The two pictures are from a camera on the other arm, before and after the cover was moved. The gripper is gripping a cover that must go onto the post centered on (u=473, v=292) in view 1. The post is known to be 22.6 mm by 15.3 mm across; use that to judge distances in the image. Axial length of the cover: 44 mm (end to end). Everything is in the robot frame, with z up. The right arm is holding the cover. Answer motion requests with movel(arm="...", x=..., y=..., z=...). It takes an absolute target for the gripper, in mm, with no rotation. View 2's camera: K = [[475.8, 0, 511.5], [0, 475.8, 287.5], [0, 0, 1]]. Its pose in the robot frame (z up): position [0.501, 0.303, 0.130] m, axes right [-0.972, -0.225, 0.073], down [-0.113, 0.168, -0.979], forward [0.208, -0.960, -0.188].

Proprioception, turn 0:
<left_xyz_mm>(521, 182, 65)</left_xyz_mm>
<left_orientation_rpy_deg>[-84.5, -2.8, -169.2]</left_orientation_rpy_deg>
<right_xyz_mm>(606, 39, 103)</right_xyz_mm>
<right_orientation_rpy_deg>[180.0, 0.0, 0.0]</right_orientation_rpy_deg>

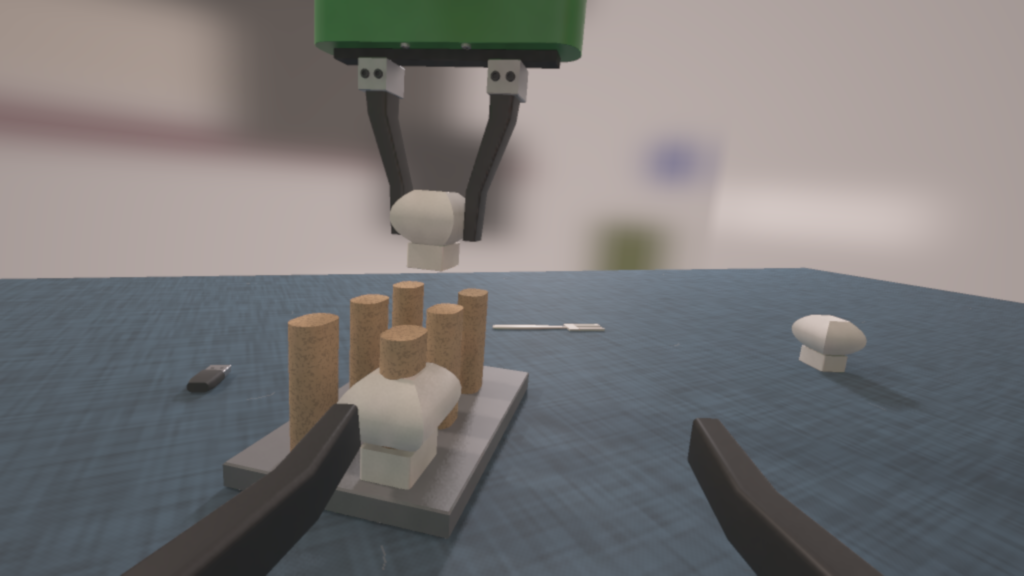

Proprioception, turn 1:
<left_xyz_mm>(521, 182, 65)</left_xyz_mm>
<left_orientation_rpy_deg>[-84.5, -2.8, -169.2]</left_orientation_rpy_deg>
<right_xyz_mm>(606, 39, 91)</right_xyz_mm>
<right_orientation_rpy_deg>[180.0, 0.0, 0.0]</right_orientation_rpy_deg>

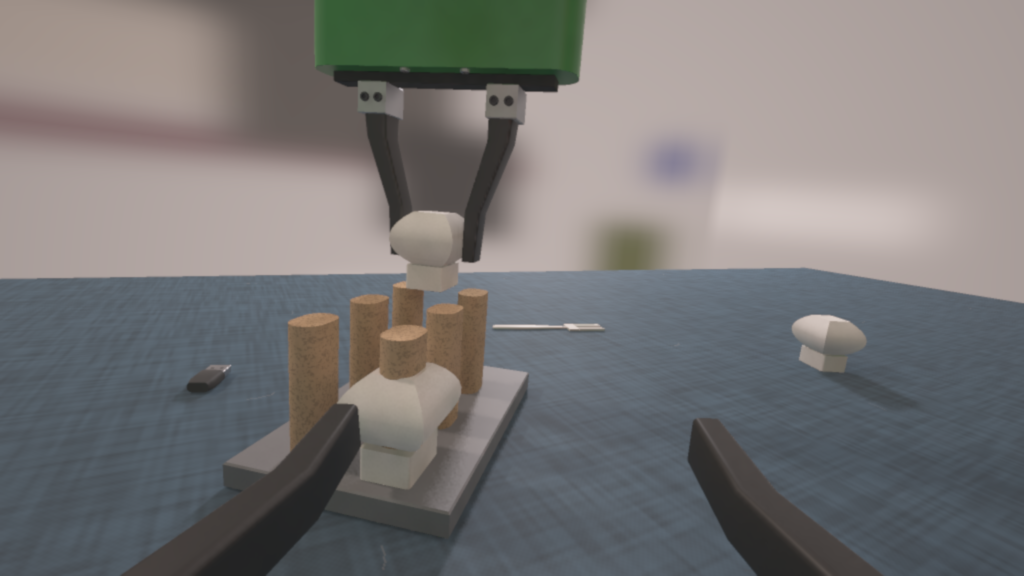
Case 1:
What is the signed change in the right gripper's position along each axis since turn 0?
(0, 0, -12)
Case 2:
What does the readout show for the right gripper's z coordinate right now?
91 mm
